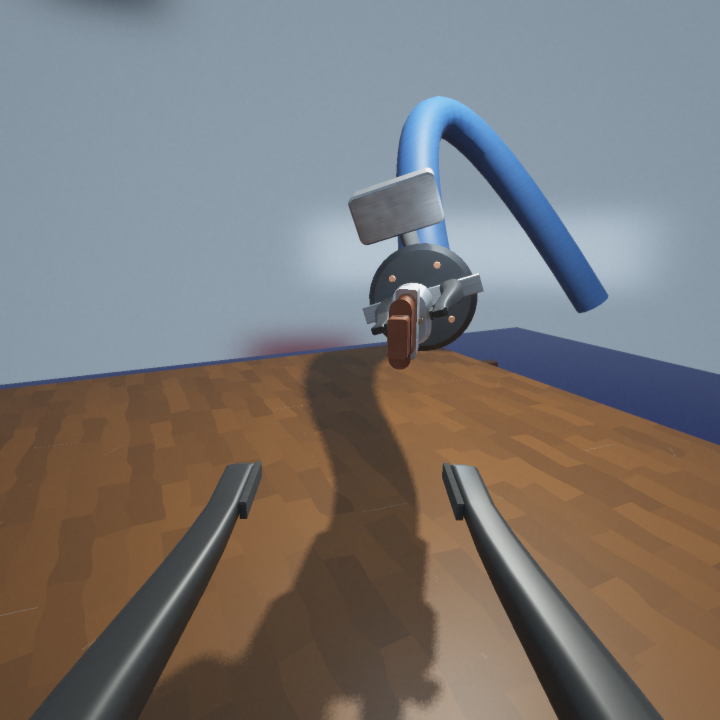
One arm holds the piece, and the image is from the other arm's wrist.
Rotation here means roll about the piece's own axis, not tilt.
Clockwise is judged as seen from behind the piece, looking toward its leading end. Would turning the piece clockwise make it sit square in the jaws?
Yes
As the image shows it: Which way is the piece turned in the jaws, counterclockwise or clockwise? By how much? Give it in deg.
Clockwise, 17°
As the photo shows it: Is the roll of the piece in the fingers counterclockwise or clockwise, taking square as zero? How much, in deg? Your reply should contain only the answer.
Clockwise, 17°
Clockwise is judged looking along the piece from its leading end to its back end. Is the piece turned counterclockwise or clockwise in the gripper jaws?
Clockwise
